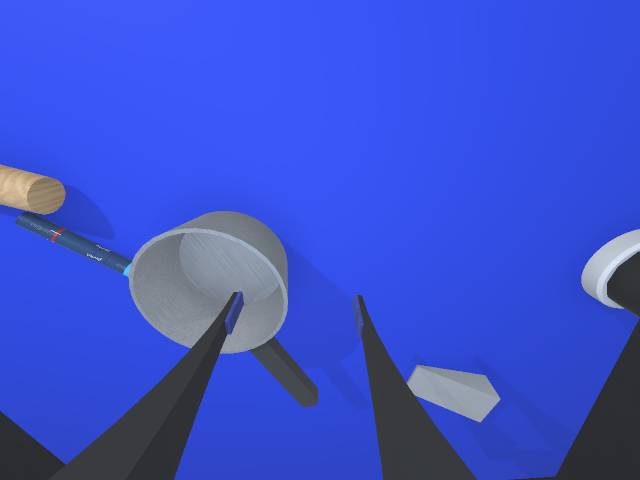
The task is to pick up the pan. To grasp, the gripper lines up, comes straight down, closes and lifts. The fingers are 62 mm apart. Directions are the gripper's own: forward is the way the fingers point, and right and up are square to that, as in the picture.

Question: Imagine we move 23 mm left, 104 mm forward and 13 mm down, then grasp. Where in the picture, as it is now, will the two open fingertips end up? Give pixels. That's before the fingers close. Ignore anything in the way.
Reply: (251, 238) and (315, 240)

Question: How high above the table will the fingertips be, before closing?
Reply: 16 mm

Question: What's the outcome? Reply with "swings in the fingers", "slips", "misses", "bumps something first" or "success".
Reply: swings in the fingers

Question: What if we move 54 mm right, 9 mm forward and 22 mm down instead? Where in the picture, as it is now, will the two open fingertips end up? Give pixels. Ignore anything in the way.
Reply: (335, 317) and (432, 320)

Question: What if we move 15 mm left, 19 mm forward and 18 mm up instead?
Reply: (224, 251) and (326, 254)

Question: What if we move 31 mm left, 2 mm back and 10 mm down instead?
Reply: (190, 311) and (298, 314)

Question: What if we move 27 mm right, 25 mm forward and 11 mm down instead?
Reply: (295, 287) and (386, 290)

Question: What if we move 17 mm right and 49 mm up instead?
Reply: (267, 215) and (396, 219)

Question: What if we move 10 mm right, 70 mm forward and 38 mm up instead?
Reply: (277, 198) and (359, 200)

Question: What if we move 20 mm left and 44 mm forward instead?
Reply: (232, 257) and (318, 260)
